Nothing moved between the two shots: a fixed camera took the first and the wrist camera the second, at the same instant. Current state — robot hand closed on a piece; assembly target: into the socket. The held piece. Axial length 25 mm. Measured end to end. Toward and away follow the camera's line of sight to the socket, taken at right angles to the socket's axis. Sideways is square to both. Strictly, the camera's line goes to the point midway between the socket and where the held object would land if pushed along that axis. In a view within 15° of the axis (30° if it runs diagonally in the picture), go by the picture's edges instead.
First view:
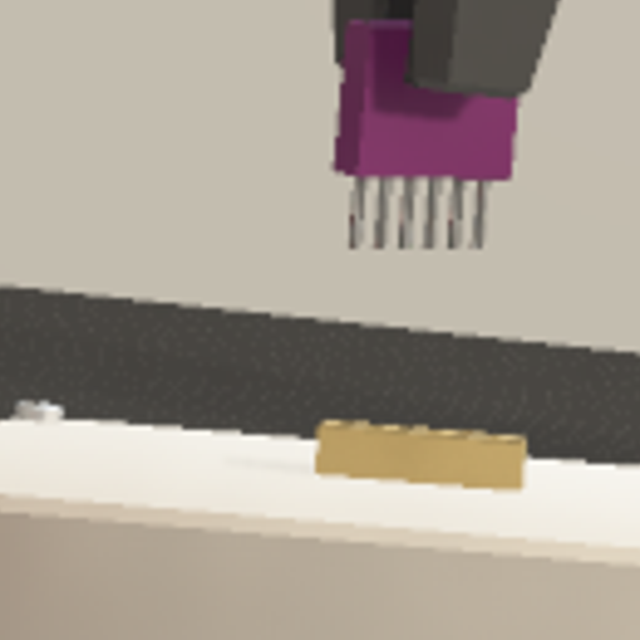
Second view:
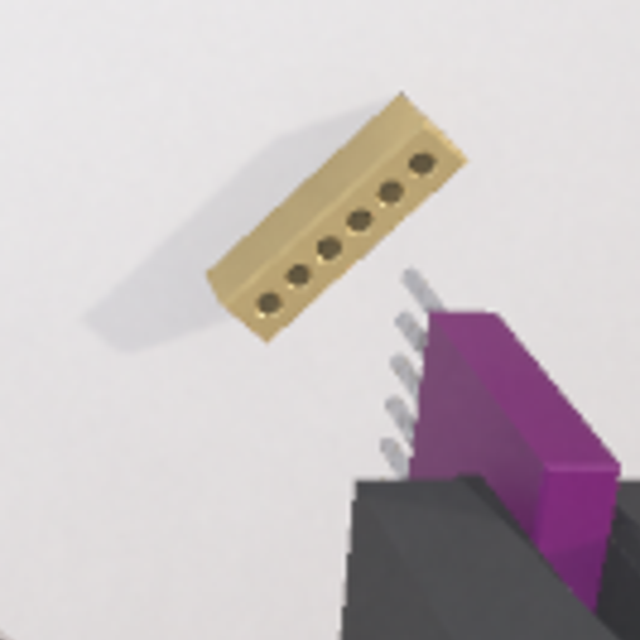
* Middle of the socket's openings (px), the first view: (423, 430)
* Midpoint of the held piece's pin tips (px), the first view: (415, 248)
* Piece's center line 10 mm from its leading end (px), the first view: (424, 160)
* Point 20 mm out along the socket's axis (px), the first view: (439, 253)
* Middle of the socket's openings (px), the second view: (345, 236)
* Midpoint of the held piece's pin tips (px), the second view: (396, 382)
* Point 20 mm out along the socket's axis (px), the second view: (433, 366)
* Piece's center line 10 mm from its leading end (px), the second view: (452, 467)
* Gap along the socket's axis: 20.2 mm
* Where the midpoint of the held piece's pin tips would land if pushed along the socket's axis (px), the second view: (312, 249)
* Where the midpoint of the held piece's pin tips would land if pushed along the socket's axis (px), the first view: (400, 427)

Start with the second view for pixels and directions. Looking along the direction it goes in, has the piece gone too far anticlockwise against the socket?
Yes

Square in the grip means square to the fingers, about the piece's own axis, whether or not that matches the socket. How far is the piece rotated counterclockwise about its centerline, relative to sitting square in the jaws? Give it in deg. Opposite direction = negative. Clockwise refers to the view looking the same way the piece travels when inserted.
0

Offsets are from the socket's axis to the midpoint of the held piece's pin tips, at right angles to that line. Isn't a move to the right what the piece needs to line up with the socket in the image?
Yes

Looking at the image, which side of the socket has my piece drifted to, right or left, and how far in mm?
Left, 2.9 mm
